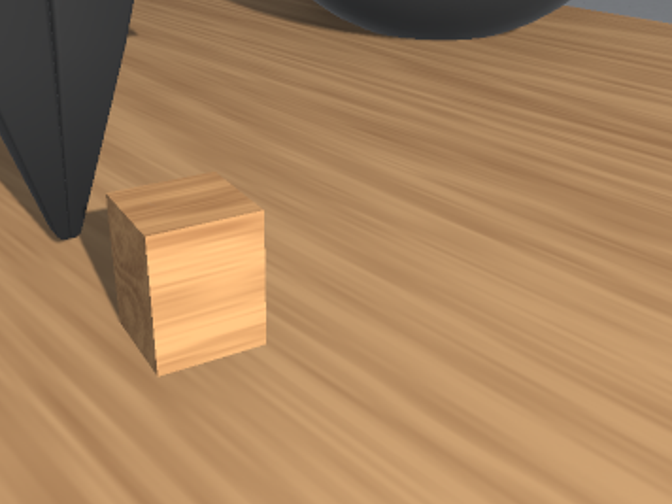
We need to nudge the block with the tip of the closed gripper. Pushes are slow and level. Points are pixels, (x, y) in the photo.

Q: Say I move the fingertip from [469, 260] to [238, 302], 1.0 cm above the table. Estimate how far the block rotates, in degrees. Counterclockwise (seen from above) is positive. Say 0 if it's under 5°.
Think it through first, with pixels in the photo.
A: In the photo, it goes mostly left.
The center of mass is at [187, 269]. Projected to the push's height, it's at [188, 290].
The push's line passes below the center of mass.
Pushing left, below the center of mass, turns it clockwise.
Answer: -26
